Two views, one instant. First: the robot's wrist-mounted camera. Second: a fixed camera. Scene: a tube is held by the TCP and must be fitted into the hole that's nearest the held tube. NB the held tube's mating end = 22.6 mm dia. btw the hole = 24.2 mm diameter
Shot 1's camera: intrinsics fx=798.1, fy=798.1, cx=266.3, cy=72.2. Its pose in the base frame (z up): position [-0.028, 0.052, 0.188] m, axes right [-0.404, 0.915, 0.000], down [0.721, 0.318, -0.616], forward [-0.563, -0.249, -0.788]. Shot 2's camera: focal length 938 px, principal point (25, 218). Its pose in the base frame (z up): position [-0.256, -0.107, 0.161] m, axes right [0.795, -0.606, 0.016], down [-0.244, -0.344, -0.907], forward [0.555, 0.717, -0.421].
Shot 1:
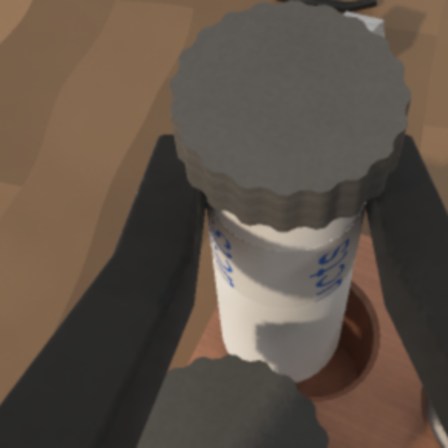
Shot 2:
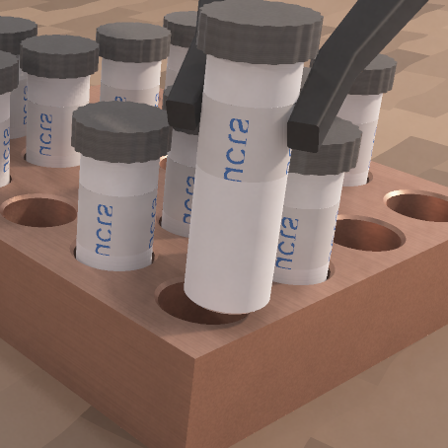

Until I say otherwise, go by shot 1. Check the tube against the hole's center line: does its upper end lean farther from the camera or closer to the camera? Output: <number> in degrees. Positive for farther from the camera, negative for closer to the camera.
0
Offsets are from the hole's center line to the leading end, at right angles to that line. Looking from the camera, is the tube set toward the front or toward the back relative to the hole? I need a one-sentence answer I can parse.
It is set toward the front.
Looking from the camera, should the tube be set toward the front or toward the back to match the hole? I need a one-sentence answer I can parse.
It should be set toward the back.
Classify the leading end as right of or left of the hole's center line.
left
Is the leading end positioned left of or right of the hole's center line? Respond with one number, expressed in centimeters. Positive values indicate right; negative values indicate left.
-0.60
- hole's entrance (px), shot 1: (311, 330)
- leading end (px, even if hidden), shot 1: (280, 325)
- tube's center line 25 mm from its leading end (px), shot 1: (282, 270)
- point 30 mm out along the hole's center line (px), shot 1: (320, 264)
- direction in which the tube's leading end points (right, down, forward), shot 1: [0.00, 0.62, 0.79]
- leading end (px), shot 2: (226, 294)
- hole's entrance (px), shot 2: (203, 299)
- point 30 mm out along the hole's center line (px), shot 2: (214, 197)
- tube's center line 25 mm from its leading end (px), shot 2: (236, 209)
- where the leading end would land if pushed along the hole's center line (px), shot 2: (225, 304)
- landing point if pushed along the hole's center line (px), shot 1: (280, 331)
